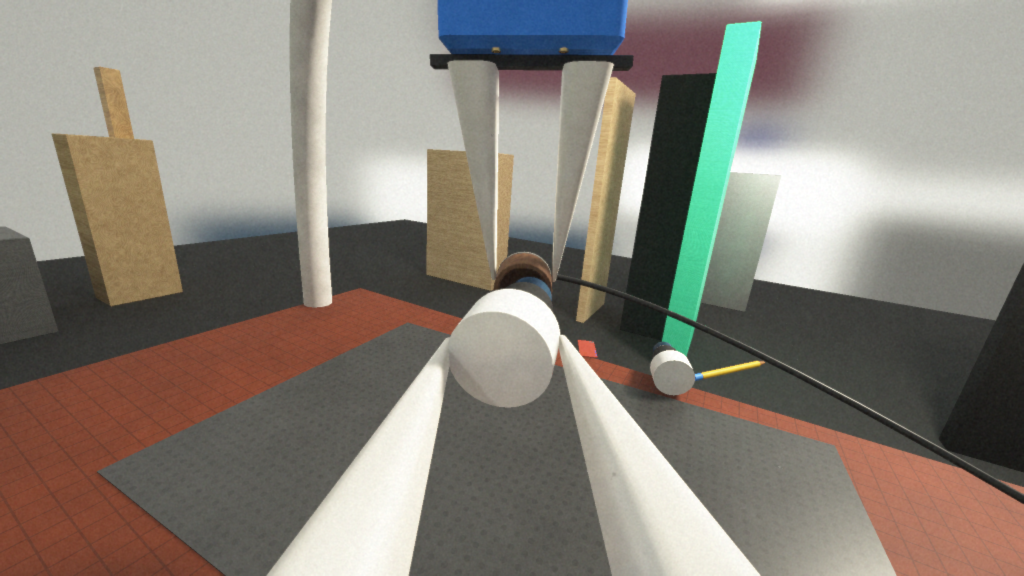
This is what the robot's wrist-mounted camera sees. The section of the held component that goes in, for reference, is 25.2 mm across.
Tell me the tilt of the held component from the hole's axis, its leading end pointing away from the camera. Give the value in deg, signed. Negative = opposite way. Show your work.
Leading end at (530, 296)
50 mm back along its center line: (511, 334)
If it were straight, that would be at (528, 339)
The difference has a component of 2.6 px nearer to the camera
At about 1.84 px/mm, that's 2.6 / 1.84 = 1.4 mm
Its tail end leans asin(1.4 / 50) = 2° that way, so its leading end points further from the camera
Final answer: 2

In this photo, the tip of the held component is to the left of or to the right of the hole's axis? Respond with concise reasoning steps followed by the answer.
Leading end at (530, 296), hole at (522, 291)
Gap along the axis ≈ 5.6 mm
Pushed straight in, it lands at (531, 292)
Its miss has a component of 8.6 px to the right
Scale that way ≈ 1.65 px/mm
Offset = 8.6 / 1.65 = 5.2 mm
Final answer: right

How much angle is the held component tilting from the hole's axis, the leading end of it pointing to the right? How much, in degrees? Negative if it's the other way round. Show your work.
Leading end at (530, 296)
50 mm back along its center line: (511, 334)
If it were straight, that would be at (528, 339)
The difference has a component of 17.3 px to the left
At about 2.11 px/mm, that's 17.3 / 2.11 = 8.2 mm
Its tail end leans asin(8.2 / 50) = 9° that way, so its leading end points to the right
Final answer: 9

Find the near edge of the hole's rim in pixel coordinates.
(524, 269)

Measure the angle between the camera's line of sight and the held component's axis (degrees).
24
